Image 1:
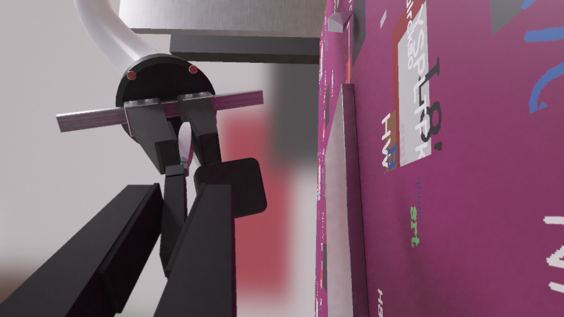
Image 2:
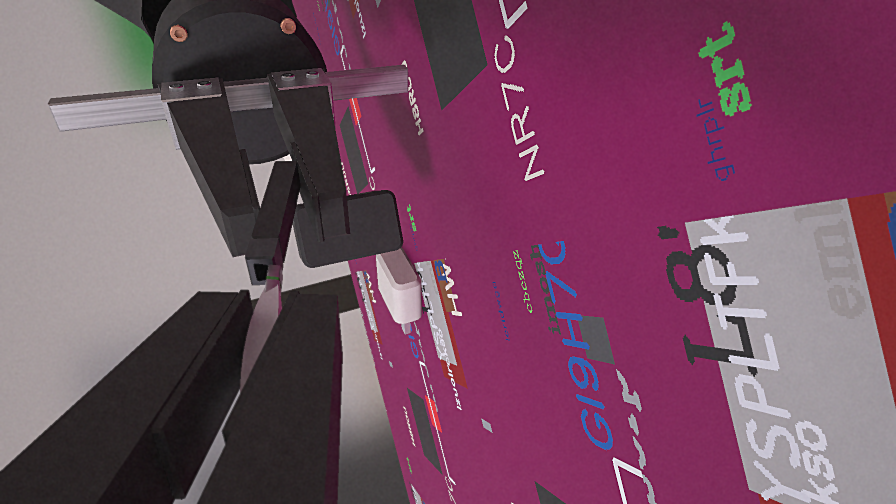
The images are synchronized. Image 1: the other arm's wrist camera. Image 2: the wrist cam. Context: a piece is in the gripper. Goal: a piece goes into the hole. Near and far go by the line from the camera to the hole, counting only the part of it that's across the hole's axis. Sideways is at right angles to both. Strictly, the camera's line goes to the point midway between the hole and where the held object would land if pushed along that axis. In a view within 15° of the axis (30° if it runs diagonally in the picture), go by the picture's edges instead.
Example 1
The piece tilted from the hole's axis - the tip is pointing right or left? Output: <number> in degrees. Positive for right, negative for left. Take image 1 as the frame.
-2

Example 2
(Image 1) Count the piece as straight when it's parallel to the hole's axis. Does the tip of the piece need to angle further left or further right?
Further right

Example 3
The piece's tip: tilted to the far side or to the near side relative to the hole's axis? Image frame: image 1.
Far side

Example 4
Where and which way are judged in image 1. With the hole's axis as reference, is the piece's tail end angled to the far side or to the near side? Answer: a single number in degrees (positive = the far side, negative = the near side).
-2
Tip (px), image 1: (184, 172)
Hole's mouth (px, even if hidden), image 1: (176, 174)
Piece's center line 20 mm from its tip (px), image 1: (186, 144)
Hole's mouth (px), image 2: (262, 272)
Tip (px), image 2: (276, 271)
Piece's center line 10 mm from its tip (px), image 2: (270, 307)
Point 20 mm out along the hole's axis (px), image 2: (242, 348)
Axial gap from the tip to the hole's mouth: 0.2 mm
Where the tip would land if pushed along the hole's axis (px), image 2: (276, 270)
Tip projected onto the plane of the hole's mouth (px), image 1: (184, 173)
